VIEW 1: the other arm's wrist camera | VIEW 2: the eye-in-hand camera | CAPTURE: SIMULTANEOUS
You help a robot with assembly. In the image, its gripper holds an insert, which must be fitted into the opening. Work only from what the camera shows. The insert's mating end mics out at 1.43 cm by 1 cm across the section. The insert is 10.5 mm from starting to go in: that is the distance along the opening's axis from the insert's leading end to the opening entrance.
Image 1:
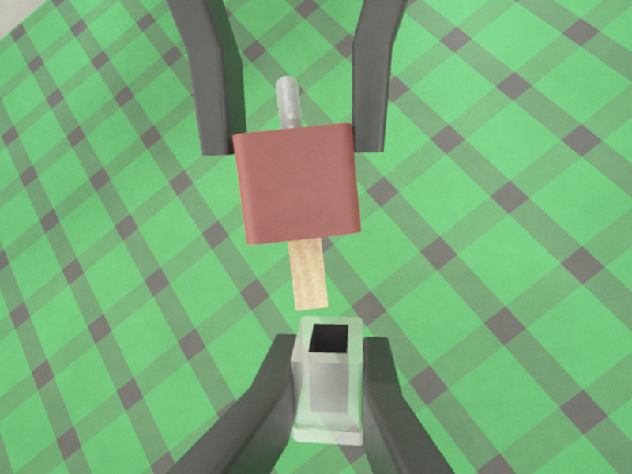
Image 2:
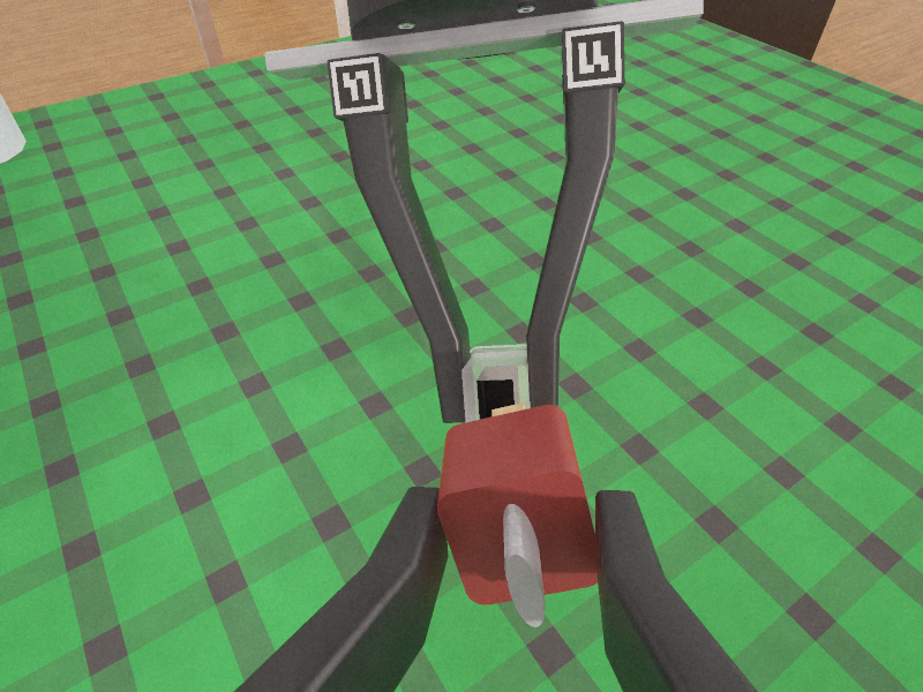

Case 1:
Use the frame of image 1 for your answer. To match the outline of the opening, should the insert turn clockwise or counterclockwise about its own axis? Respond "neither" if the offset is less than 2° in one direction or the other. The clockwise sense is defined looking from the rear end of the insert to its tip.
Clockwise
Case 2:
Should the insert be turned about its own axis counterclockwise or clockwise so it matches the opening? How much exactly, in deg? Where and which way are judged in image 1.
10.0° clockwise
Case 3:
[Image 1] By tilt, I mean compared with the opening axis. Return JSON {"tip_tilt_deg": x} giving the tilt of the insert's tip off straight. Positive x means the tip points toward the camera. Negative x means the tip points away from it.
{"tip_tilt_deg": 13.3}
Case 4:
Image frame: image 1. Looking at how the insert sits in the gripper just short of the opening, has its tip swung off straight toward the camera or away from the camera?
Its tip has swung 13.3° toward the camera.
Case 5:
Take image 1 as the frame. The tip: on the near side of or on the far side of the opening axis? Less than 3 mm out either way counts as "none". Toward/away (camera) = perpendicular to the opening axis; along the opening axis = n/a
Far side
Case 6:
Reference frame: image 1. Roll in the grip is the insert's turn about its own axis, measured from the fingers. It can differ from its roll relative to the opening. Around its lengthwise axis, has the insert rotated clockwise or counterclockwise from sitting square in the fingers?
Counterclockwise
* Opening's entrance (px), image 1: [329, 337]
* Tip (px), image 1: [311, 302]
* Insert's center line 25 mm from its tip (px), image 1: [302, 227]
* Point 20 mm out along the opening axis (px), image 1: [327, 282]
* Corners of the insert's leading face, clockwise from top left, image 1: [296, 299], [323, 295], [327, 307], [296, 310]
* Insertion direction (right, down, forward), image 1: [0.03, 0.94, 0.35]
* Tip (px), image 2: [512, 424]
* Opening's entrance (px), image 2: [496, 404]
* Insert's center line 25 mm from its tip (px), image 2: [516, 470]
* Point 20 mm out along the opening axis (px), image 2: [489, 422]
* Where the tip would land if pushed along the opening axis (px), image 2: [515, 414]
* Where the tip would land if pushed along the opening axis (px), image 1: [312, 330]
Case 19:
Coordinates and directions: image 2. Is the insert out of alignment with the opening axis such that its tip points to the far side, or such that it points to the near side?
Near side
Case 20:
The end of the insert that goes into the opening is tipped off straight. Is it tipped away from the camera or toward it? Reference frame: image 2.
toward
